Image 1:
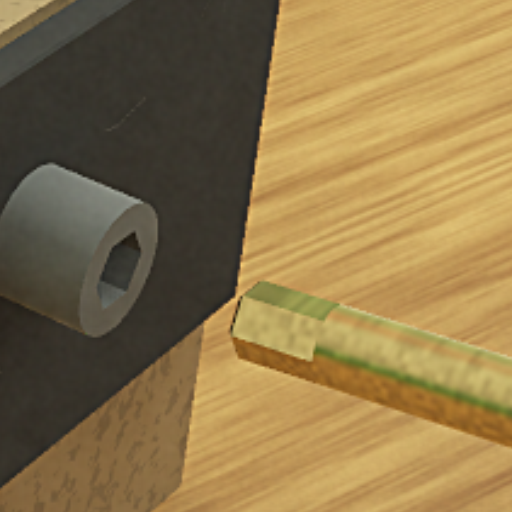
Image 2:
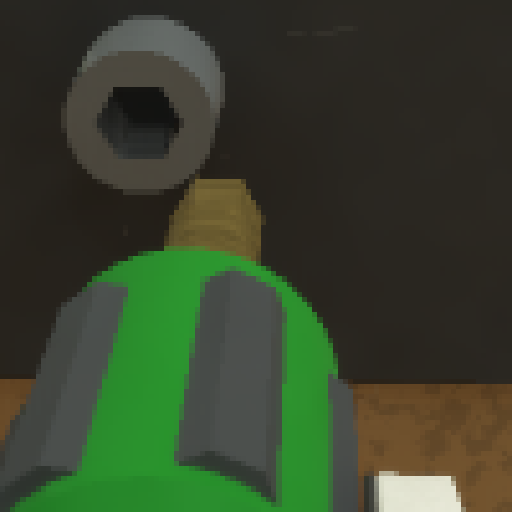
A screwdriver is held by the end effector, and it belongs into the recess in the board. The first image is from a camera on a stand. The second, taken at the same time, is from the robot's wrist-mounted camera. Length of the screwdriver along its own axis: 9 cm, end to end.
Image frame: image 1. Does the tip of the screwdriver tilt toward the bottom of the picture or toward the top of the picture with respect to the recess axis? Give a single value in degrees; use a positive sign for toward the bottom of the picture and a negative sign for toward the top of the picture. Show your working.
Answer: Tip at (245, 317)
20 mm back along its center line: (419, 373)
If it were straight, that would be at (414, 391)
The difference has a component of 18.6 px toward the top of the picture
At about 9.51 px/mm, that's 18.6 / 9.51 = 2.0 mm
Its back end leans asin(2.0 / 20) = 6° that way, so its tip points toward the bottom of the picture
=> +6

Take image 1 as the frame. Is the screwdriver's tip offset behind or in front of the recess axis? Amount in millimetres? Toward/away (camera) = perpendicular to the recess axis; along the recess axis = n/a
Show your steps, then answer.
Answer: Image 1: tip at (245, 317), recess at (119, 270)
Image 2: tip at (218, 214), recess at (139, 122)
Let g be the gap along the axis, d the offset away from image 1's camera, and s the offset downward in image 1
s ≈ -0.8 mm
In image 1 it looks 14.4 mm out along the axis: 0.92 g + 0.39 d = 14.4
In image 2 it looks 10.4 mm across the axis (right is positive): 0.96 d - 0.27 s = 10.4
Solving: g = 11.2 mm, d = 10.6 mm
=> behind, 10.6 mm
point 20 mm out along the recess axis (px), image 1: (283, 342)
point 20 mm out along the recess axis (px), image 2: (113, 194)
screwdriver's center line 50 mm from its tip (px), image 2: (187, 409)
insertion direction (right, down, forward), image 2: [0.04, -0.43, 0.90]
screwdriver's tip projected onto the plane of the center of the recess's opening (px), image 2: (227, 173)
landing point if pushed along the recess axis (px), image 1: (157, 278)
